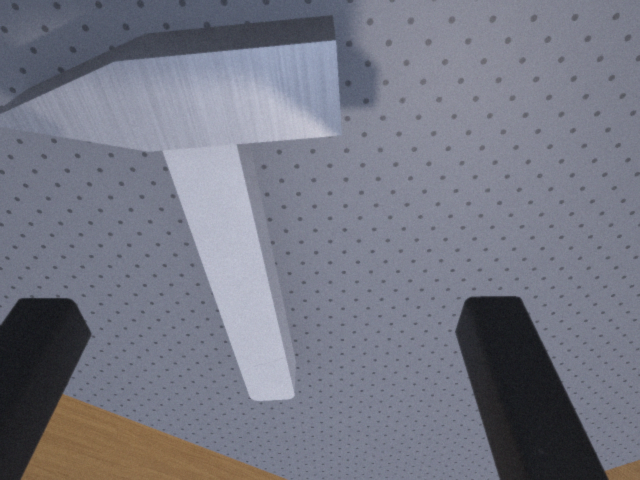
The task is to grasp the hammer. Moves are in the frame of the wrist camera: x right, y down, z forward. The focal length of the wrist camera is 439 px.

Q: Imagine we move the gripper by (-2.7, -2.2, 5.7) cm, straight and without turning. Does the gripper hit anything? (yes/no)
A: no
